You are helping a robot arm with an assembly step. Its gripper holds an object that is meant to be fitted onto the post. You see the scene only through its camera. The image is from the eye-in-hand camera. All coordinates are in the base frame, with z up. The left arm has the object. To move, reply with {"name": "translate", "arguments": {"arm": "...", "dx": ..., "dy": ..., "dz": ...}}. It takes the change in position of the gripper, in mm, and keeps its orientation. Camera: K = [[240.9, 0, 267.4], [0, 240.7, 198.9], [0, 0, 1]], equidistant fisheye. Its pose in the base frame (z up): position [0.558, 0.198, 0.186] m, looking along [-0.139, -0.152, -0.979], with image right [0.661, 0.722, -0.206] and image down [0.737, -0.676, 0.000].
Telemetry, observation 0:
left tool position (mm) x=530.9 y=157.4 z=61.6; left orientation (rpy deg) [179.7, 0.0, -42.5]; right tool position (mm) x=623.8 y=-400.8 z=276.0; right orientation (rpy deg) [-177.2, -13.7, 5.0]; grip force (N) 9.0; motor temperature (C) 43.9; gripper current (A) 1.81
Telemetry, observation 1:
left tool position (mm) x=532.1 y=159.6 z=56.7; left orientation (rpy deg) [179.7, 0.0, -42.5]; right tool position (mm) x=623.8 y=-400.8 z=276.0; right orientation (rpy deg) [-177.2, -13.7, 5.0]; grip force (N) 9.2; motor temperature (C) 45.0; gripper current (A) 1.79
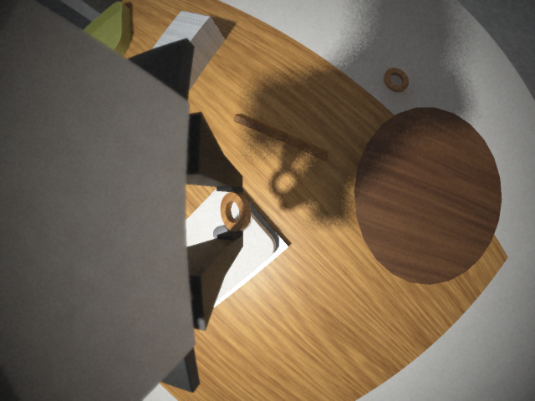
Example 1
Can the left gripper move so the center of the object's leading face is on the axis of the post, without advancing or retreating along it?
{"name": "translate", "arguments": {"arm": "left", "dx": 0.2, "dy": -24.3, "dz": 0.0}}

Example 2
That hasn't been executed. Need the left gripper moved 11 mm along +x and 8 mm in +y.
{"name": "translate", "arguments": {"arm": "left", "dx": 11.0, "dy": 8.0, "dz": 0.0}}
